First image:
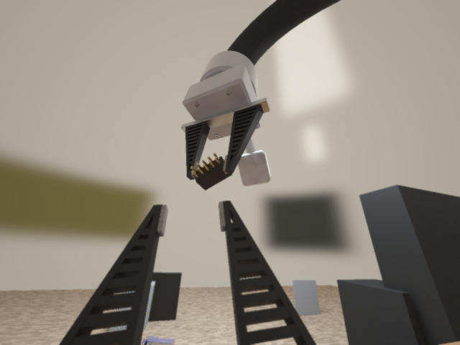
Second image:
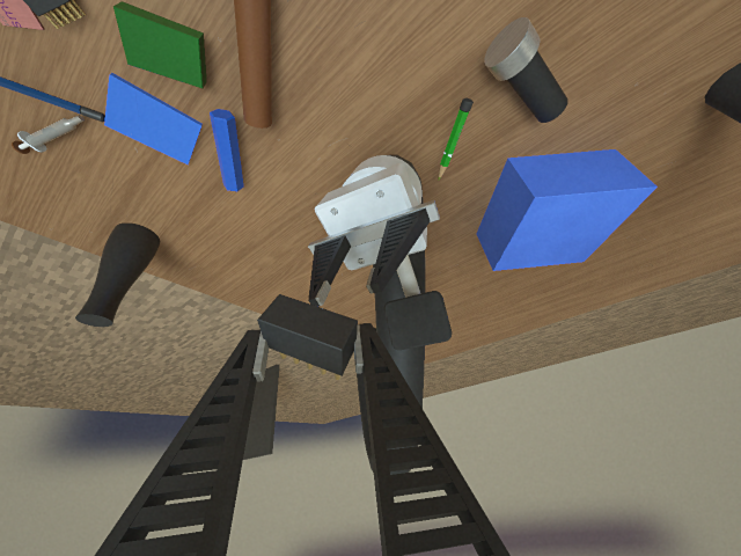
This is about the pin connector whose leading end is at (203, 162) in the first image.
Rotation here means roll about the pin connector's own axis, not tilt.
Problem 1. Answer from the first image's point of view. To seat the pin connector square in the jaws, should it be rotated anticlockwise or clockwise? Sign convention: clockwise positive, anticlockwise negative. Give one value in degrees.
27.0
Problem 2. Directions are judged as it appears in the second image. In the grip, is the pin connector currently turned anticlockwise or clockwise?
clockwise
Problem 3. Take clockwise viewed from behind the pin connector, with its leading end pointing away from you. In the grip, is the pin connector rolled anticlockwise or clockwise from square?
clockwise
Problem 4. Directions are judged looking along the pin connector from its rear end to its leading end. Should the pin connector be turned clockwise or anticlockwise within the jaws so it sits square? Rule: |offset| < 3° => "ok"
anticlockwise
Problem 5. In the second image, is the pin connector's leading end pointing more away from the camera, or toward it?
away
